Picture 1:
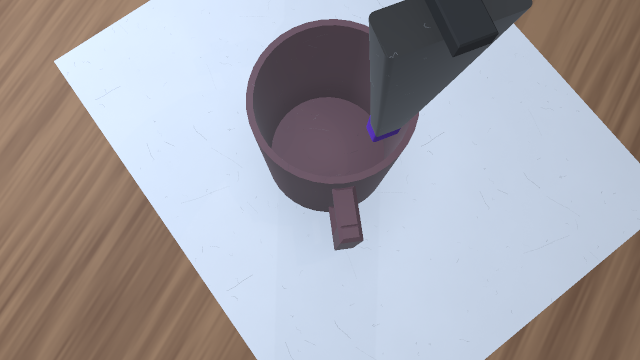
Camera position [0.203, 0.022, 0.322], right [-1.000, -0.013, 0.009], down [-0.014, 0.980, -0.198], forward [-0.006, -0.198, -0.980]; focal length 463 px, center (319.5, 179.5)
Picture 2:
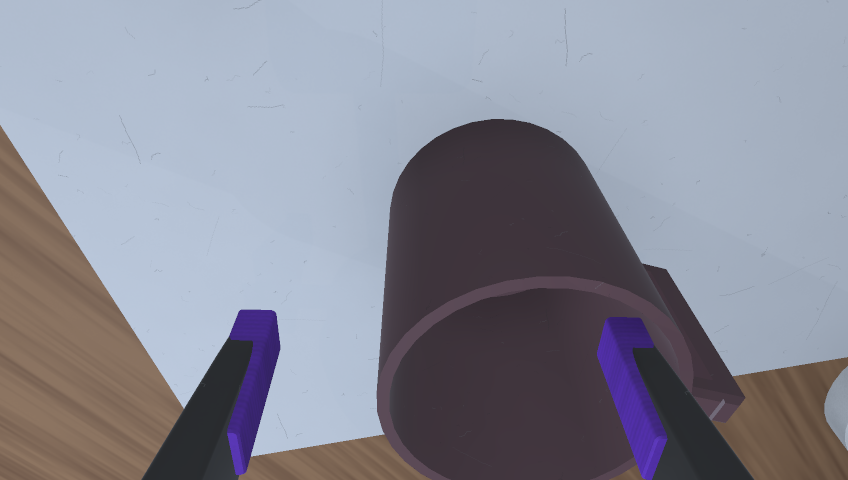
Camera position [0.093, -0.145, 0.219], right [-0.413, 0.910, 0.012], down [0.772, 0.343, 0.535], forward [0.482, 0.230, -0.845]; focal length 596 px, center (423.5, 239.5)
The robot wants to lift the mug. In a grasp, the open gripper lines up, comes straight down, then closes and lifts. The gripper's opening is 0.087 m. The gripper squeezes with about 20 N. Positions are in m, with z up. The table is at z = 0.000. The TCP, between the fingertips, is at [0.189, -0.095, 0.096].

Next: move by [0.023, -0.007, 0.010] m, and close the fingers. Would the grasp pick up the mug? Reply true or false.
false

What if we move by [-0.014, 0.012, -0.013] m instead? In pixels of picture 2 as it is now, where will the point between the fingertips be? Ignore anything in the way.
[498, 280]

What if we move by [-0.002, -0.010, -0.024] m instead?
[409, 266]

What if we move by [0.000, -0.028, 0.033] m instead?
[329, 396]

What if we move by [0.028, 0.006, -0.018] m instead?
[419, 363]
